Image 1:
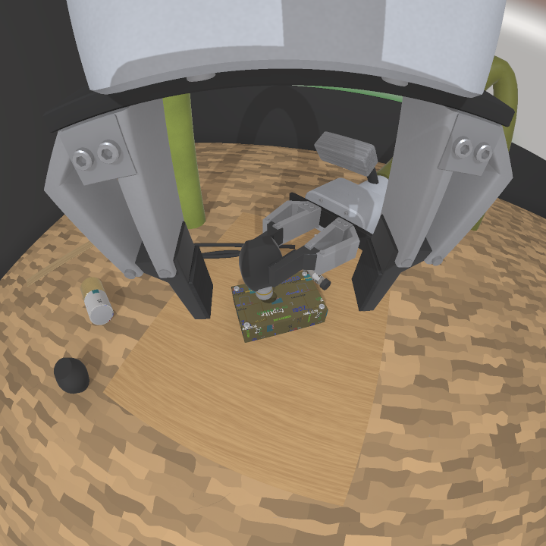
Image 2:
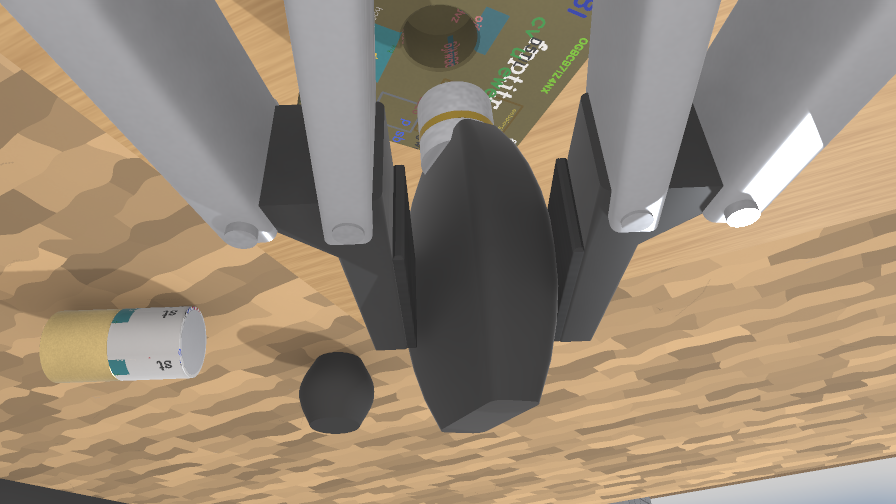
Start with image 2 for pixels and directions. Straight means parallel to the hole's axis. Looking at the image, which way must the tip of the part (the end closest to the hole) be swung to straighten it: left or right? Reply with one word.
right
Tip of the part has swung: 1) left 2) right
1
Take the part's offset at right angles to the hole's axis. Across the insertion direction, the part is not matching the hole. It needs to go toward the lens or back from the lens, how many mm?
Toward the lens, 8 mm.
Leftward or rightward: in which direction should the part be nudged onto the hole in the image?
Leftward
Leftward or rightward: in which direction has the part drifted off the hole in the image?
Rightward
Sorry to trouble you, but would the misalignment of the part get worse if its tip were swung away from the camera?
No
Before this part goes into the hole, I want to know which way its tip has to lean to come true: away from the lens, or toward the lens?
Away from the lens
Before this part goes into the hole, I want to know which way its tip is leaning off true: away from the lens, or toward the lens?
Toward the lens
